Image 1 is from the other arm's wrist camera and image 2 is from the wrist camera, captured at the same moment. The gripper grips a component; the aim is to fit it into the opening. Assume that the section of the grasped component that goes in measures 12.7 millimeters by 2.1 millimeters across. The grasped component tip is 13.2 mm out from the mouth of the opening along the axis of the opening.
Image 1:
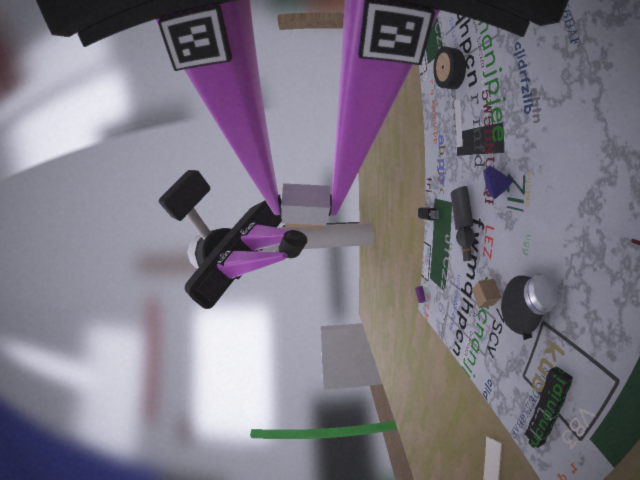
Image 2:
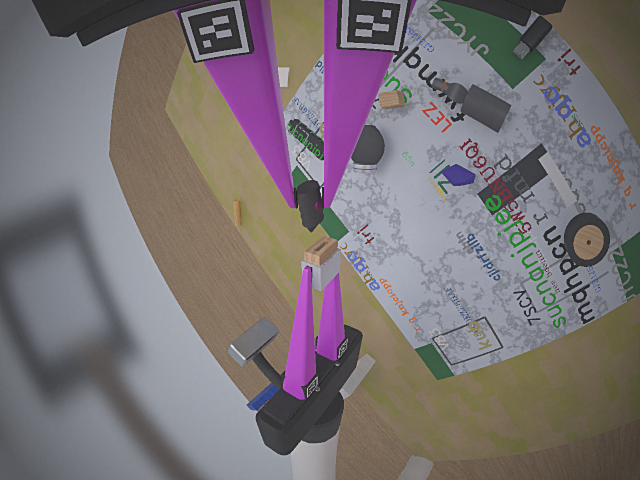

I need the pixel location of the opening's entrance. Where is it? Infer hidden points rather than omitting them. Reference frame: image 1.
[303, 220]
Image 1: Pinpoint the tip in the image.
[297, 234]
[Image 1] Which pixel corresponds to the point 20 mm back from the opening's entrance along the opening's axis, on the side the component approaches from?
[302, 235]
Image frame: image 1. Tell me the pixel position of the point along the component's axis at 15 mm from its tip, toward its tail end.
[292, 244]
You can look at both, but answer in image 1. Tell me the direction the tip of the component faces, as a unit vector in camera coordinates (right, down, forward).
[0.30, -0.42, -0.86]
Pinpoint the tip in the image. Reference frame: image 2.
[314, 227]
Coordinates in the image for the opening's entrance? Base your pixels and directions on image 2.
[321, 245]
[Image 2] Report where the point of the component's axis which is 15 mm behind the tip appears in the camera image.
[310, 206]
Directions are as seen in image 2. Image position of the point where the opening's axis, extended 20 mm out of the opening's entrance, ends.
[321, 216]
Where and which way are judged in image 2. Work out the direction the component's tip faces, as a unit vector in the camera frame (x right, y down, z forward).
[0.12, 0.75, 0.65]
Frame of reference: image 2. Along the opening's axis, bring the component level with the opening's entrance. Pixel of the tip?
[315, 246]
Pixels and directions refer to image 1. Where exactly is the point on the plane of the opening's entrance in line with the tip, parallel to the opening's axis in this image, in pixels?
[298, 223]
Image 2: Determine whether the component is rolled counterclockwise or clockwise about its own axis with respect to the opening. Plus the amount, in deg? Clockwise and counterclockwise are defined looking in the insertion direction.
4° counterclockwise
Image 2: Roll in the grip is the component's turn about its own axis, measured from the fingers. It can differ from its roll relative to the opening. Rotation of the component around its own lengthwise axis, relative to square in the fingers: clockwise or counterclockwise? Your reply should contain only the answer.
clockwise
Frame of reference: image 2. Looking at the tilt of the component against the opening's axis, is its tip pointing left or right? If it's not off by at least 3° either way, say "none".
right
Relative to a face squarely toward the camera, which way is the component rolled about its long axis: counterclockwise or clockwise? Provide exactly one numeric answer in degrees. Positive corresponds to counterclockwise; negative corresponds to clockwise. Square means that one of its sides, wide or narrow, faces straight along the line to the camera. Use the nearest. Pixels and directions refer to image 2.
-35
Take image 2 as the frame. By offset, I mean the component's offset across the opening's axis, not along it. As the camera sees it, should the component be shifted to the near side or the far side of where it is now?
the far side
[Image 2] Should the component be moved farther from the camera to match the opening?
Yes
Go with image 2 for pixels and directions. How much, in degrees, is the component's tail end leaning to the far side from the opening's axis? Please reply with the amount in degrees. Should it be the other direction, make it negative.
-10
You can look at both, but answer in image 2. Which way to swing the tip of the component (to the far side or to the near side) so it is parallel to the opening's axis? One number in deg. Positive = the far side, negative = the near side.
-10
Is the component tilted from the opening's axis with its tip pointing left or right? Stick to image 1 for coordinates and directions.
right
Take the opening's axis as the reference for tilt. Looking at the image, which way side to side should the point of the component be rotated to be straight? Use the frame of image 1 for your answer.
Left
